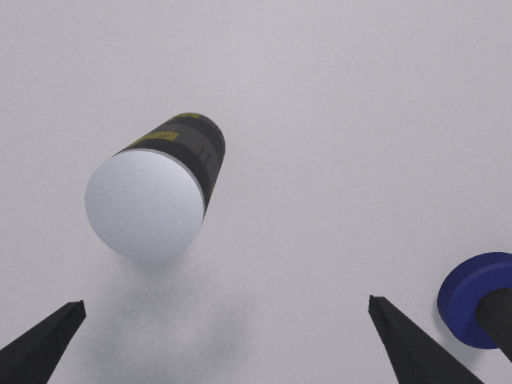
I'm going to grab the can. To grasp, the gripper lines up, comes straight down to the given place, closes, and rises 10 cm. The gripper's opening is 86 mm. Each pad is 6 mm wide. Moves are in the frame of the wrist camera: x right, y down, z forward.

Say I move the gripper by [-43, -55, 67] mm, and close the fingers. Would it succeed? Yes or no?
No

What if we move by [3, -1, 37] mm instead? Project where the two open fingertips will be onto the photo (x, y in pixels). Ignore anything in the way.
[136, 276] and [349, 272]

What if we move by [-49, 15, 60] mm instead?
[39, 299] and [224, 296]

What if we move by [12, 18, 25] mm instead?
[147, 334] and [379, 330]

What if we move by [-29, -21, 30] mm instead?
[46, 229] and [269, 225]

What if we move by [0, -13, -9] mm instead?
[70, 272] and [378, 266]

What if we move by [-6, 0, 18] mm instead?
[93, 291] and [336, 287]
